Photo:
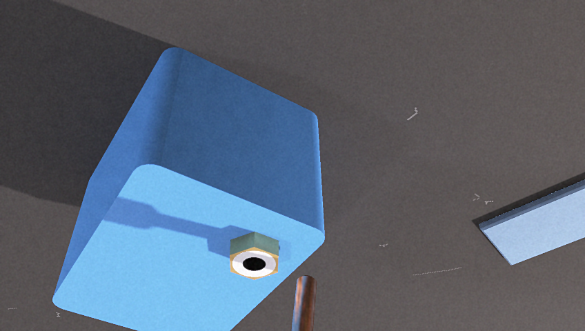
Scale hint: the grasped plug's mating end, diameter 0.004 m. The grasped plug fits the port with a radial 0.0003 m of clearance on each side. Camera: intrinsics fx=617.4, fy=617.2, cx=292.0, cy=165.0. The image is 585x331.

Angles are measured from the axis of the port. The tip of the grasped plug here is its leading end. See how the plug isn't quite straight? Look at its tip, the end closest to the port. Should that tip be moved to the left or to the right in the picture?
Left

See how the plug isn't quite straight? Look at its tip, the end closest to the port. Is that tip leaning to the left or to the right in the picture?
Right

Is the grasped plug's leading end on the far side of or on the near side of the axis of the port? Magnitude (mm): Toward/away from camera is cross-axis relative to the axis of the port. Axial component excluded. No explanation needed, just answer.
Far side, 3 mm

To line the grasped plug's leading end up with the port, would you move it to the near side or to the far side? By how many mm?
Near side, 3 mm
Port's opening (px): (254, 264)
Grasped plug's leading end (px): (307, 279)
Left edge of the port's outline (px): (242, 264)
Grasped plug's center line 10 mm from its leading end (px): (302, 324)
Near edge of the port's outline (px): (253, 256)
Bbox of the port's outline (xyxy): [242, 257, 265, 270]
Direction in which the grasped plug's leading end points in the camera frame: [0.09, -0.70, 0.71]
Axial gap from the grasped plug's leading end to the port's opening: 2 mm
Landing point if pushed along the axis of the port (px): (306, 271)
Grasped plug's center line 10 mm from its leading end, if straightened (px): (308, 324)
